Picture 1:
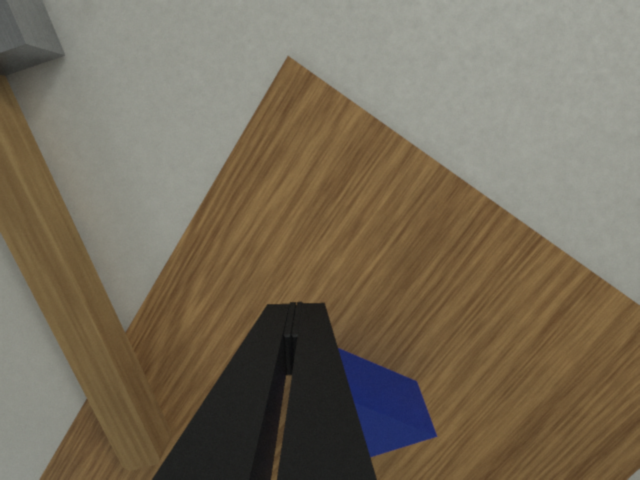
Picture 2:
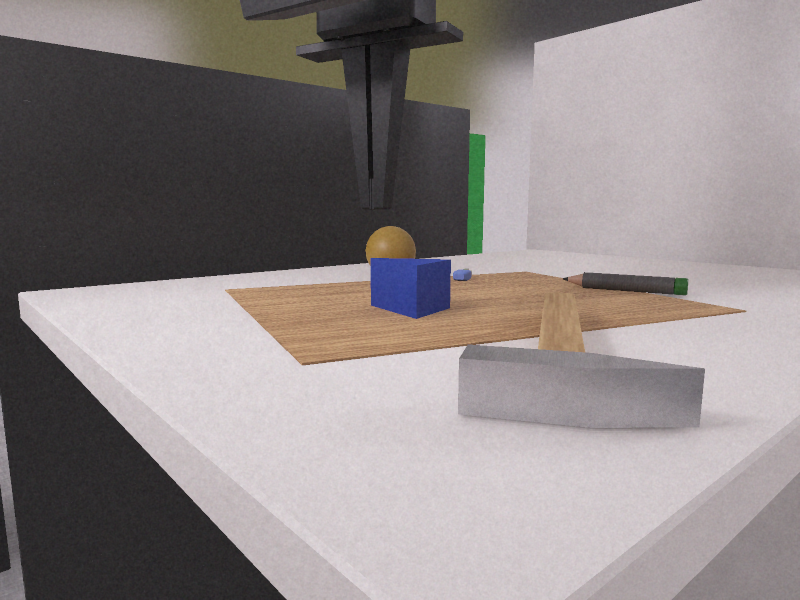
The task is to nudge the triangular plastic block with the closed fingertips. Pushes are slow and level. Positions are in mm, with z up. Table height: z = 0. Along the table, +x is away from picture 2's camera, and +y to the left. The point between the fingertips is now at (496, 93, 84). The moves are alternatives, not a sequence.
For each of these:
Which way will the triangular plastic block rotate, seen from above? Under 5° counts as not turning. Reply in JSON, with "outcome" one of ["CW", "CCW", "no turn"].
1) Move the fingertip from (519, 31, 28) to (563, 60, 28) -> {"outcome": "no turn"}
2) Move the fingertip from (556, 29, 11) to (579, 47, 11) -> {"outcome": "CCW"}
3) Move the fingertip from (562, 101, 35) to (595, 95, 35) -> {"outcome": "CW"}
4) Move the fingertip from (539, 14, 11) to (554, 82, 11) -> {"outcome": "CW"}
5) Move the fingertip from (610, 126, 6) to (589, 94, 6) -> {"outcome": "no turn"}
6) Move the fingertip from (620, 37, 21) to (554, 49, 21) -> {"outcome": "CW"}
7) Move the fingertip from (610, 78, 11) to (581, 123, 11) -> {"outcome": "CCW"}
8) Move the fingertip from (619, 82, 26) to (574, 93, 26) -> {"outcome": "CCW"}
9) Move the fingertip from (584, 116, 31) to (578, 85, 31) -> {"outcome": "CW"}
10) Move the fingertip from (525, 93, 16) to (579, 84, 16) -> {"outcome": "CW"}
